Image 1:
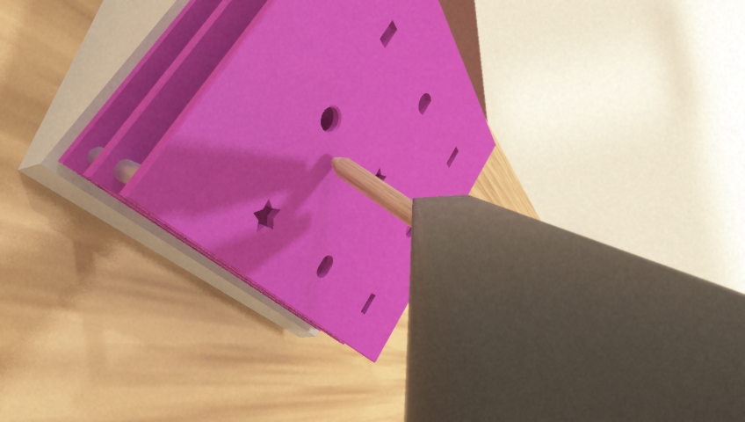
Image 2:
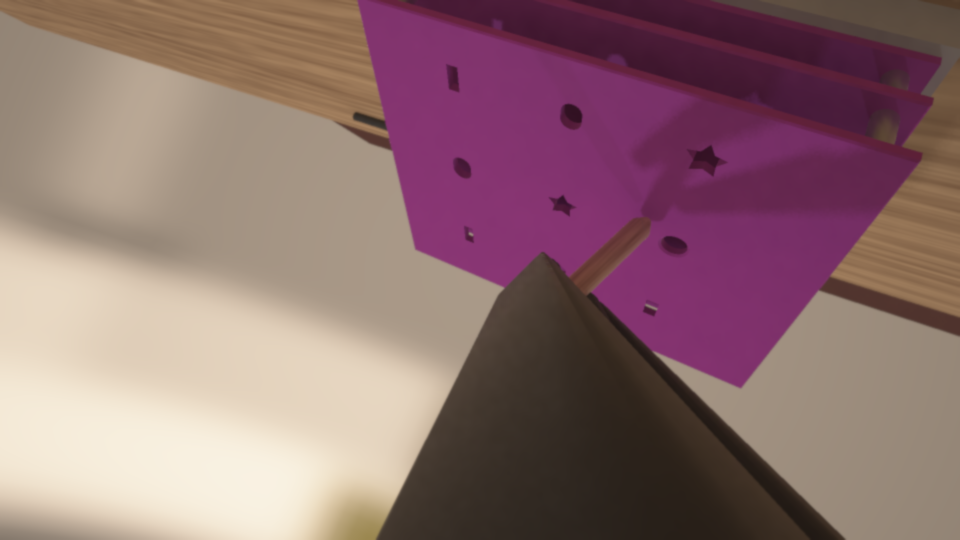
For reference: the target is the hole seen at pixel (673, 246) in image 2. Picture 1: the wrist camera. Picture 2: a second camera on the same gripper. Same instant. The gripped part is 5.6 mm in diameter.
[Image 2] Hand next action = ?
Swing the gripped part's tail end 14.1 degrees right and 9.0 degrees away from the camera, pivoting on its tip. Shift the gripped part 8.2 mm right and 6.9 mm away from the camera. Then push it straight in.
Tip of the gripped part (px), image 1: (334, 161)
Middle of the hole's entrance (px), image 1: (331, 120)
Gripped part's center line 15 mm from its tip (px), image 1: (375, 189)
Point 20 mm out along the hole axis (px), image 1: (391, 135)
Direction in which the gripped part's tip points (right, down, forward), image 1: [-0.75, -0.52, 0.42]
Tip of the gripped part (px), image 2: (646, 221)
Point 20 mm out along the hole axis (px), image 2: (645, 309)
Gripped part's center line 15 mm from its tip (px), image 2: (612, 253)
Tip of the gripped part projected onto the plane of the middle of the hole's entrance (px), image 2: (648, 216)
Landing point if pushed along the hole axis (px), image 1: (330, 159)
